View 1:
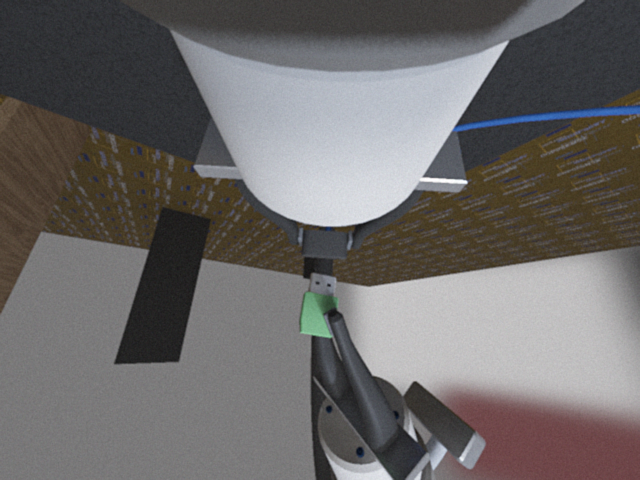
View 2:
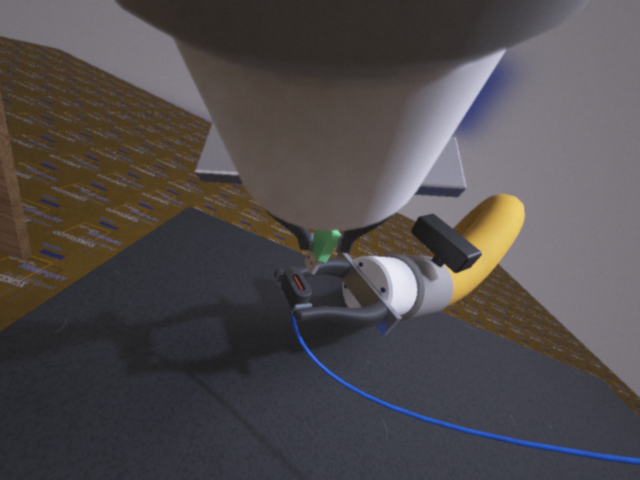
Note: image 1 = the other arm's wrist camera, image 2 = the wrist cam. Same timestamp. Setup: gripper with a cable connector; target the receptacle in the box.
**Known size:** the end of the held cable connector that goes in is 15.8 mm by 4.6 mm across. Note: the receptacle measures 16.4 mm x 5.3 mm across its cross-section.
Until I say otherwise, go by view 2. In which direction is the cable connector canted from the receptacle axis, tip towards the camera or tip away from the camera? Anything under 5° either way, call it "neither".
towards
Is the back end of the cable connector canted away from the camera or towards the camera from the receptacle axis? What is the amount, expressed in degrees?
away, 13°
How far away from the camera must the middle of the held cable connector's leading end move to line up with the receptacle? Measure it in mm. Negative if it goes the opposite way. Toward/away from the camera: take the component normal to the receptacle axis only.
-4
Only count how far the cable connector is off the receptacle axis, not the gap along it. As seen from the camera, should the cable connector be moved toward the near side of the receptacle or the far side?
near
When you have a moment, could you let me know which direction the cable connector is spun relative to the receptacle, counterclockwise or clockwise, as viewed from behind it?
Clockwise
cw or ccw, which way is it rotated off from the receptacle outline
cw
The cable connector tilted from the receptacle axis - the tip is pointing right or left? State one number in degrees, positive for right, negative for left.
-11
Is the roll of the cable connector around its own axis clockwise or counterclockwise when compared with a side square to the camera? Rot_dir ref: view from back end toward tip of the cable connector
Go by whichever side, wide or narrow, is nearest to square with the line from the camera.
counterclockwise
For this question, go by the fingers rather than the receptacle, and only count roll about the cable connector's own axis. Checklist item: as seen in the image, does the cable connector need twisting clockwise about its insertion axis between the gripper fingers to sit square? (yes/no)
Yes
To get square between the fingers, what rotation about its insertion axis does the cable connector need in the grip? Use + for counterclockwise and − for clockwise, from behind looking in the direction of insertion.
-24°
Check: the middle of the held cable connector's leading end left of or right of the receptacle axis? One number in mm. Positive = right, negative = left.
4
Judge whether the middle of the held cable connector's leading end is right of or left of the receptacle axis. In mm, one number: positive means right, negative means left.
4
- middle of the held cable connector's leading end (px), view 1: (323, 276)
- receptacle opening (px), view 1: (326, 257)
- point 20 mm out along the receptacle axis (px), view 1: (324, 289)
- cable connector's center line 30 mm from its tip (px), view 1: (316, 328)
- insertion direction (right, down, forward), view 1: [0.07, -0.98, 0.17]
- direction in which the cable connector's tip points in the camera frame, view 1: [0.13, -0.89, 0.44]
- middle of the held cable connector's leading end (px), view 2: (309, 267)
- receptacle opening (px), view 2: (298, 281)
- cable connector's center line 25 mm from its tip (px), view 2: (325, 237)
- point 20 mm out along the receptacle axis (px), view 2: (304, 260)
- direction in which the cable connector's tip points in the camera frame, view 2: [-0.46, 0.82, 0.33]
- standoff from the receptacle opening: 12 mm
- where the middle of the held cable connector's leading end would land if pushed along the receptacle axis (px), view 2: (305, 279)
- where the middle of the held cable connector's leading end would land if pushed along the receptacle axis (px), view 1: (324, 256)
